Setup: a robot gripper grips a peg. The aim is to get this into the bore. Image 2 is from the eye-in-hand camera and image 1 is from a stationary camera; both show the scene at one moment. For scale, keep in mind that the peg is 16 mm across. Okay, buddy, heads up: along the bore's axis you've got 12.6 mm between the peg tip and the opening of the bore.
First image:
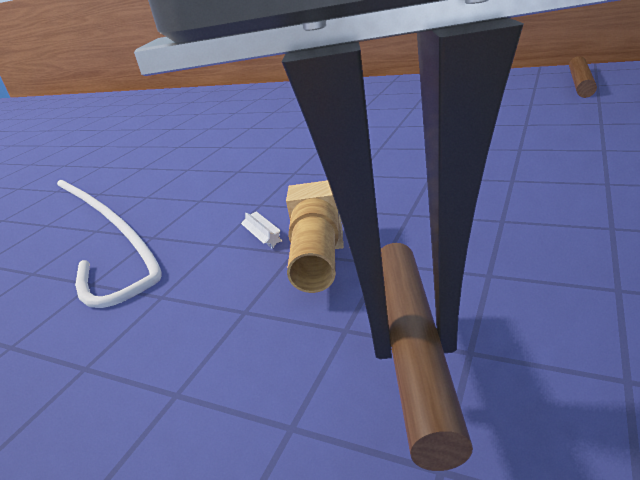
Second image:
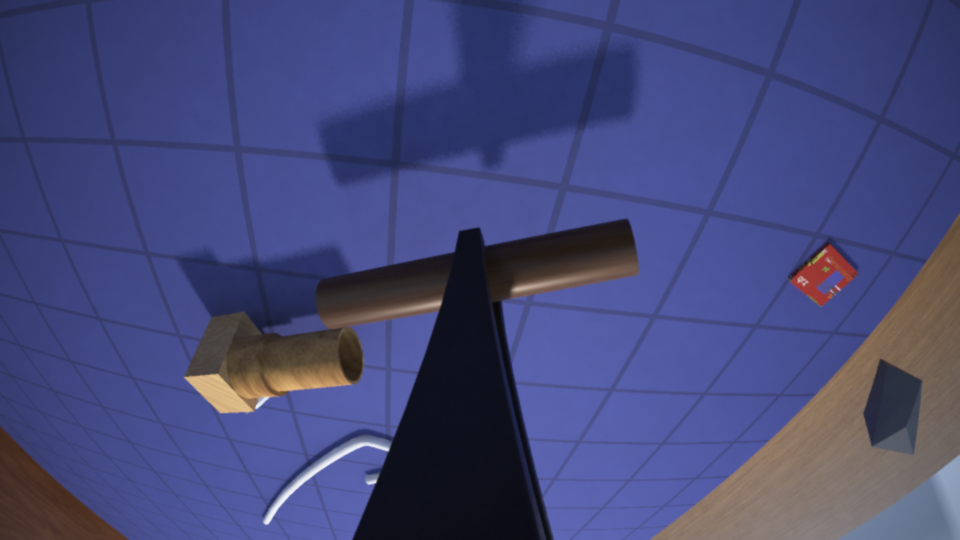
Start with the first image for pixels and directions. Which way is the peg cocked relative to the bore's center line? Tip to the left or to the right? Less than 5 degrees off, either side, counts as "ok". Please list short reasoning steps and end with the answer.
Tip at [394, 259]
50 mm back along its center line: [414, 339]
If it were straight, that would be at [411, 340]
The difference has a component of 2.5 px to the right
At about 3.02 px/mm, that's 2.5 / 3.02 = 0.8 mm
Its tail end leans asin(0.8 / 50) = 1° that way, so its tip points to the left
Final answer: ok
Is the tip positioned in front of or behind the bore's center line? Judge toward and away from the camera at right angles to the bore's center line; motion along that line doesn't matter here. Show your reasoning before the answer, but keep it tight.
The first image: tip at [394, 259], bore at [311, 273]
The second image: tip at [328, 303], bore at [351, 355]
Let g be the gap along the axis, d the offset away from the first image's camera, and s the offset to the right in the first image
s ≈ 37.3 mm
In the first image it looks -8.3 mm out along the axis: 0.57 g + 0.81 d - 0.12 s = -8.3
In the second image it looks -4.8 mm out along the axis: 0.89 g + 0.32 d - 0.32 s = -4.8
Solving: g = 13.0 mm, d = -13.9 mm
Final answer: In front
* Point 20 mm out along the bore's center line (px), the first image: [309, 300]
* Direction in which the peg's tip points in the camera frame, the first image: [0.00, -0.50, 0.86]
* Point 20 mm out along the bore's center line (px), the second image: [398, 349]
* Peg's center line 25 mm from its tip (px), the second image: [401, 290]
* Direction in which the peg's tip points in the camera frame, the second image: [-0.97, 0.18, 0.18]
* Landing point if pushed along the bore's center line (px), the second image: [295, 309]
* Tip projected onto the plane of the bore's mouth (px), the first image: [391, 243]
